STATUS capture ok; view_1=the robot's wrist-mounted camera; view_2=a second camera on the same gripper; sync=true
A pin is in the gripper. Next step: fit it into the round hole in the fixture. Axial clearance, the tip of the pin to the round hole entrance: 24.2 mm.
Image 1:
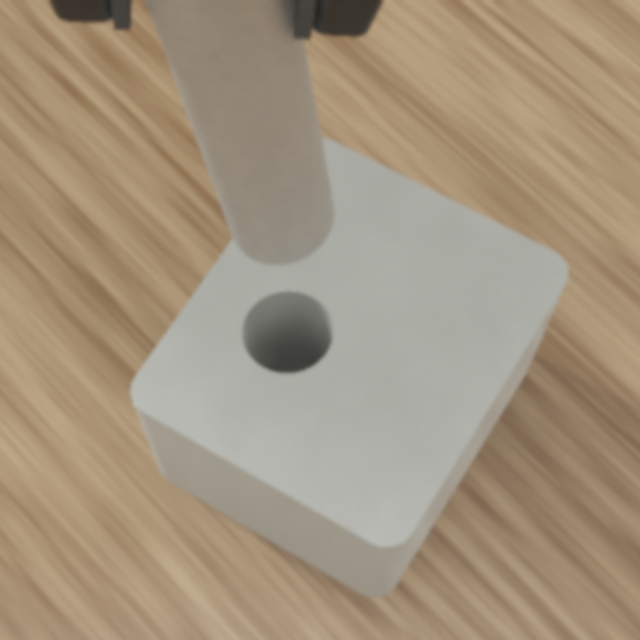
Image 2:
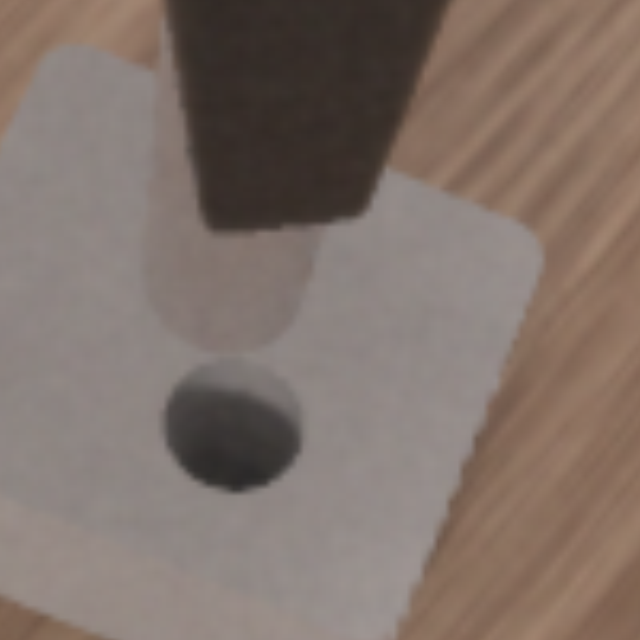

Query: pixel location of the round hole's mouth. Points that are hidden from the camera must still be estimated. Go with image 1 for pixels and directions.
(287, 331)
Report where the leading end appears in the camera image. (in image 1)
(283, 221)
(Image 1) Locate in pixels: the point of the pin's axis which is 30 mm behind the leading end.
(234, 42)
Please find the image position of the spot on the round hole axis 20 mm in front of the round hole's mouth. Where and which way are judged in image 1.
(284, 252)
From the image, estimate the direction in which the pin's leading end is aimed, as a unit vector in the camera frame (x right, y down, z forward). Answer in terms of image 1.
[0.17, 0.21, 0.96]
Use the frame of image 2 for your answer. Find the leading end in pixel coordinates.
(223, 279)
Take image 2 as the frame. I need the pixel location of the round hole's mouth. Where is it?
(234, 424)
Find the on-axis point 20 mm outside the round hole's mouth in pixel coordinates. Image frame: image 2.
(241, 306)
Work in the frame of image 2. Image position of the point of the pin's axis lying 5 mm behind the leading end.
(229, 248)
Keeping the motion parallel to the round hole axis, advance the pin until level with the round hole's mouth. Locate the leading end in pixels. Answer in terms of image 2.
(217, 427)
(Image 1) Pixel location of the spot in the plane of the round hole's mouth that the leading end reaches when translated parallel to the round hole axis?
(287, 322)
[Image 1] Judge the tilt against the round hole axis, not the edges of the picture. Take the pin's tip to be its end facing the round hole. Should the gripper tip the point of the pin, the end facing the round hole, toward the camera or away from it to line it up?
Toward the camera
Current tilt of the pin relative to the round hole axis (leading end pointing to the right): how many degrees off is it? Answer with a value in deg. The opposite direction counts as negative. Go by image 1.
7
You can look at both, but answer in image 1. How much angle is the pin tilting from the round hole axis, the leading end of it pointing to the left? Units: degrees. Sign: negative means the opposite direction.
-7
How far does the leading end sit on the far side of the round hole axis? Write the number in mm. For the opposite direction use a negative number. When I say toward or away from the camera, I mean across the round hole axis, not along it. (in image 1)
1.5
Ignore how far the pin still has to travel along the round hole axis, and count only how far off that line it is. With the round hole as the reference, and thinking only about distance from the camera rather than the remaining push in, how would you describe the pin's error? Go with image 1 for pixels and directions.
Further from the camera than the target
